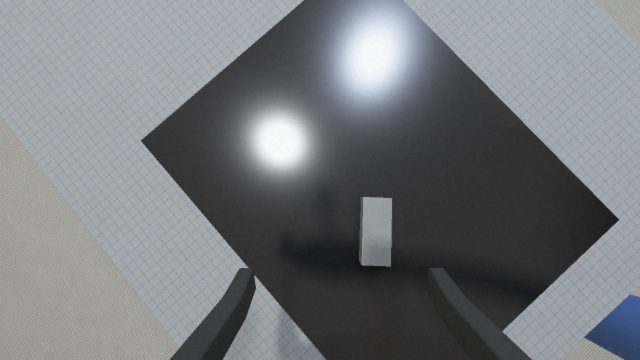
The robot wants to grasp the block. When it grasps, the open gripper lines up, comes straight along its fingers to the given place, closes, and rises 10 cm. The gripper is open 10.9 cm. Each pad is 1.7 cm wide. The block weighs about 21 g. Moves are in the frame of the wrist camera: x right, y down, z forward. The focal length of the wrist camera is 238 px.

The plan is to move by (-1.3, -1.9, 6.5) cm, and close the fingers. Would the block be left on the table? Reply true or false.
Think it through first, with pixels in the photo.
Open fingertips: (260, 228) and (380, 227)
Their height above the table: 1.0 cm
Way in: a finger hits the block at (390, 241).
Answer: true
